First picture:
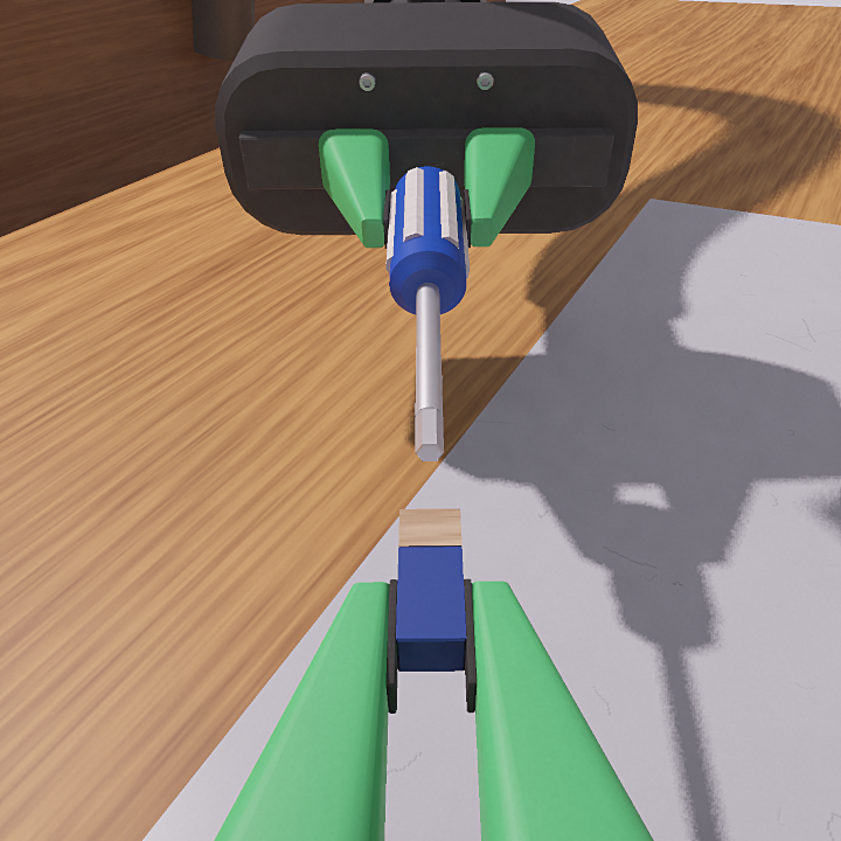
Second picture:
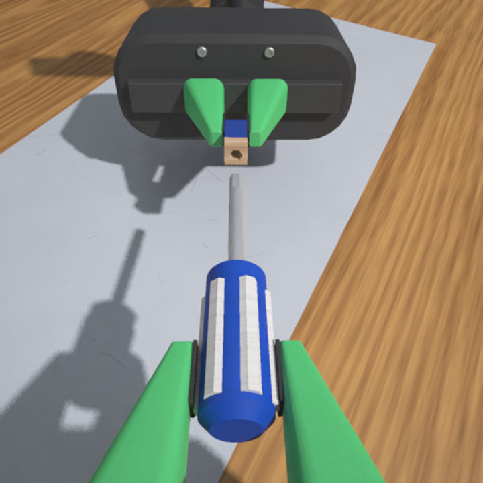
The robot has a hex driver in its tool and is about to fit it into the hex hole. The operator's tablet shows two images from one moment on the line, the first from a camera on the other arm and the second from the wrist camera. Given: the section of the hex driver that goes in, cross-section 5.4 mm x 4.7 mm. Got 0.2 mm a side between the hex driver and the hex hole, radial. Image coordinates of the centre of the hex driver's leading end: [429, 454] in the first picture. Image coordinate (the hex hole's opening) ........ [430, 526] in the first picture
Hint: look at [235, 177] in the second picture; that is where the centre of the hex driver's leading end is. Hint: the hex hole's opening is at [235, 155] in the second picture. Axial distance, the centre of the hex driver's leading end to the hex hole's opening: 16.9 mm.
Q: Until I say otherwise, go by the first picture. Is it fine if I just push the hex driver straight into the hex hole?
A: Yes. It's lined up and straight, so guide it straight in.
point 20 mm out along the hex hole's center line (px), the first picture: [429, 442]
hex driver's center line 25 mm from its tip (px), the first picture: [428, 367]
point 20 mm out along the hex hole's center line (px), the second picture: [236, 182]
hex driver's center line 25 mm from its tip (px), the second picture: [236, 216]
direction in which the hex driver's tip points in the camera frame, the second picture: [-0.02, -0.67, 0.74]
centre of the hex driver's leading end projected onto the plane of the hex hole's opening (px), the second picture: [235, 155]
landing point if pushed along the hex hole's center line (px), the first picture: [430, 526]
